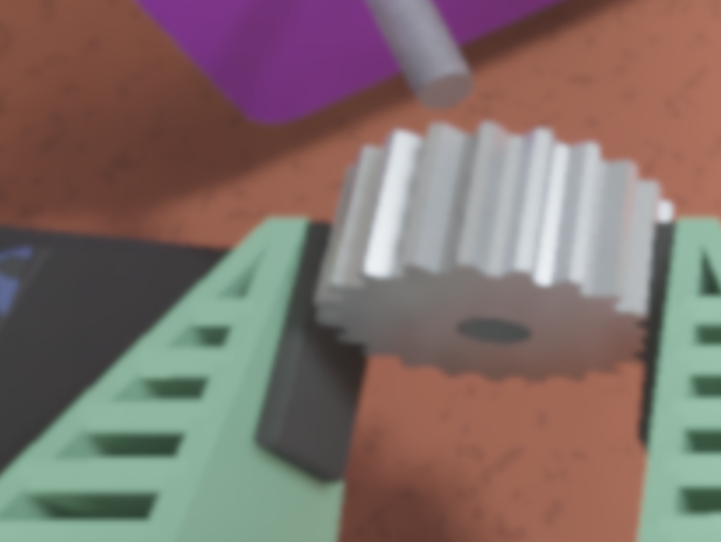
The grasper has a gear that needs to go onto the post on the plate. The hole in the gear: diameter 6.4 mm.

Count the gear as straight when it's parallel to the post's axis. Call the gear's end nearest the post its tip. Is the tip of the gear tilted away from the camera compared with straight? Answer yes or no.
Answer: yes
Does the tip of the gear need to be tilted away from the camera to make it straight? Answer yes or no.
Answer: no
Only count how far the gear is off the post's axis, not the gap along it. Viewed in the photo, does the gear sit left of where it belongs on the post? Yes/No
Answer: No
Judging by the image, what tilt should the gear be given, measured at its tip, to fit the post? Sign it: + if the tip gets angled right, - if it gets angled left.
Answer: -31.3°
